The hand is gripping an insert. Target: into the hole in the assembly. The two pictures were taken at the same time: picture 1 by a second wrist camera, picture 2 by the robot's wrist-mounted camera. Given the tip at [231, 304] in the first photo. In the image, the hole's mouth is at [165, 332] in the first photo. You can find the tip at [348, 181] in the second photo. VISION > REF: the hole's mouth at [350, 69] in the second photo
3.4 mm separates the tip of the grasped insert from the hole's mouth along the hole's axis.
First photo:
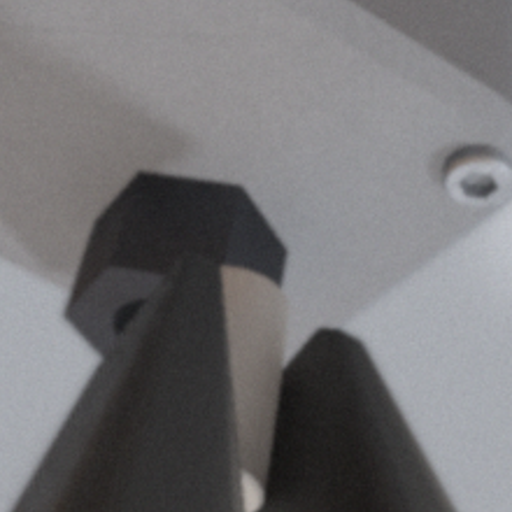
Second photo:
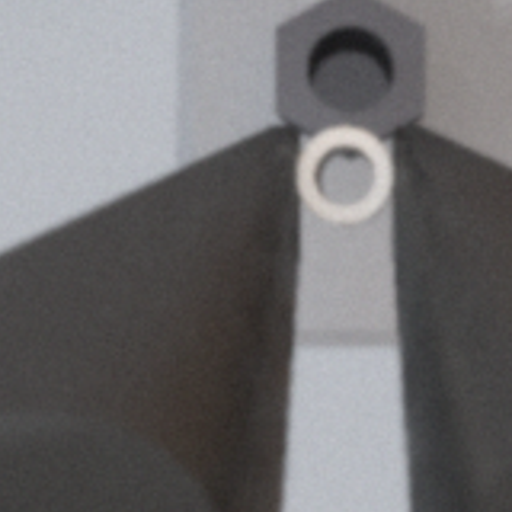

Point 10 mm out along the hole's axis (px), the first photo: [137, 439]
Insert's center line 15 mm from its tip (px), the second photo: [344, 175]
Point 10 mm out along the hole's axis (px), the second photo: [350, 57]
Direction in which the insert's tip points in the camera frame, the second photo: [0.02, 0.09, 1.00]
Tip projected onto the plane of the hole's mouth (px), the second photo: [348, 182]
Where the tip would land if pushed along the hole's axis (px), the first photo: [239, 268]
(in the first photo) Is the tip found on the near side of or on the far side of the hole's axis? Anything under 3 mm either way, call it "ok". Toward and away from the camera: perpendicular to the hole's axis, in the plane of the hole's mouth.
Near side
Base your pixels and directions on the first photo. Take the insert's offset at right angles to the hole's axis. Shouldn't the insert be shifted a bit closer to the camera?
No
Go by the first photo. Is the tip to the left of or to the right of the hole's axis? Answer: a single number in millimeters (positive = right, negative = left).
4.4
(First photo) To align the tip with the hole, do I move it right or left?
Left
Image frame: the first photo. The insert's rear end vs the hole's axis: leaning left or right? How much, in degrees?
Right, 1°
